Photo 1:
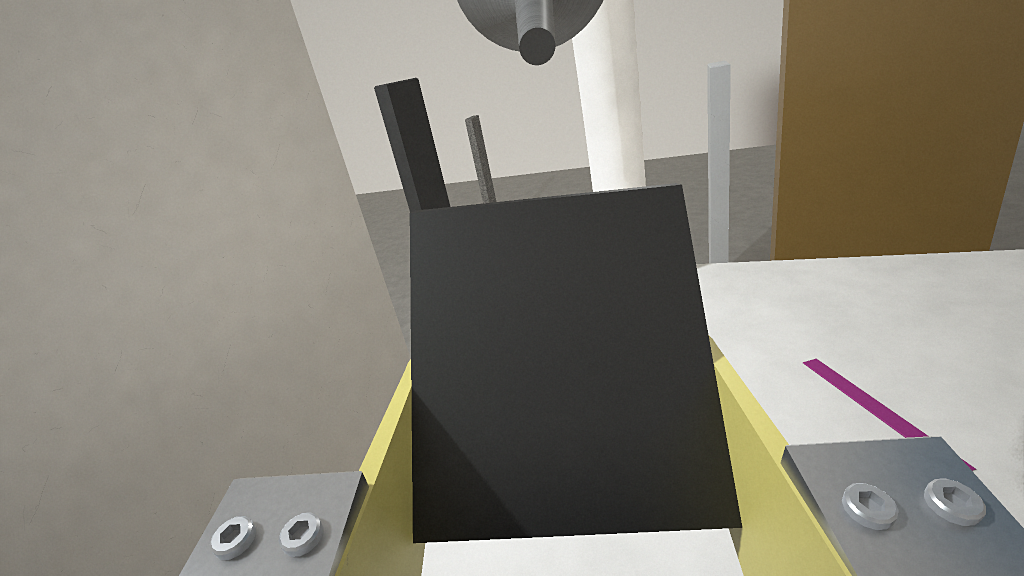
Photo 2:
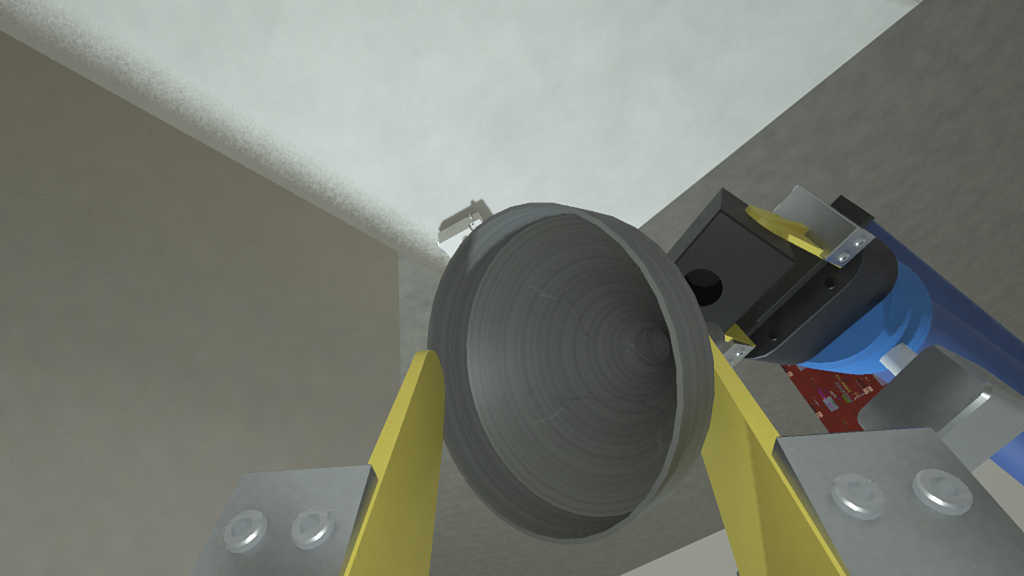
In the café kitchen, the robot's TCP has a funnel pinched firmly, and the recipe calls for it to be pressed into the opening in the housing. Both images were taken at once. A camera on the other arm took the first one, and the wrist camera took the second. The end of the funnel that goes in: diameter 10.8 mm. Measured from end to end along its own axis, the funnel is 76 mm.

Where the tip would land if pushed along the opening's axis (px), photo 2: (713, 286)
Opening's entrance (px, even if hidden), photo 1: (539, 231)

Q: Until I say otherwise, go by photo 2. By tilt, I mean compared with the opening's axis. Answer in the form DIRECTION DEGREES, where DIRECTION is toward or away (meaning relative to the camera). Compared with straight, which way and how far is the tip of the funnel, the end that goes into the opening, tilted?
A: away 16

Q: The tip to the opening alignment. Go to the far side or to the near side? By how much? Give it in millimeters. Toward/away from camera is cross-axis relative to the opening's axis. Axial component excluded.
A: Far side, 1.2 mm
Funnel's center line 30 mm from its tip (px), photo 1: (533, 3)
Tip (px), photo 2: (709, 337)
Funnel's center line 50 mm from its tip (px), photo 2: (611, 353)
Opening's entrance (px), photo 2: (701, 287)

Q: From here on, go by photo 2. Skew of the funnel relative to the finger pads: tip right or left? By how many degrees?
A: Right, 39°
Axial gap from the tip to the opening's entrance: 45.8 mm
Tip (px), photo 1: (537, 46)
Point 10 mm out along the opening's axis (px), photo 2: (699, 296)

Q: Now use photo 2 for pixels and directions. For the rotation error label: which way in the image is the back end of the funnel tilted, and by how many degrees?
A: Left, 22°

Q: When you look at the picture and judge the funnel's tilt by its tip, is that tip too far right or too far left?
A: The tip is too far right.
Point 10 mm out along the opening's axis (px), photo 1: (535, 190)
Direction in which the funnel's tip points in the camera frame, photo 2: [0.70, 0.01, 0.71]
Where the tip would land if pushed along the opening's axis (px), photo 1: (554, 225)
